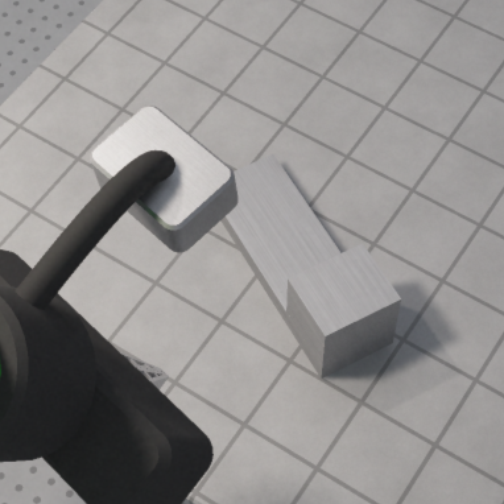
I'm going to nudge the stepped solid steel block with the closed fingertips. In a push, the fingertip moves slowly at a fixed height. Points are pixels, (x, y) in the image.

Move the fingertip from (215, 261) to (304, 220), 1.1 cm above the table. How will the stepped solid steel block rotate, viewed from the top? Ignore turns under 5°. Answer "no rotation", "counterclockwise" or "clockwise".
clockwise
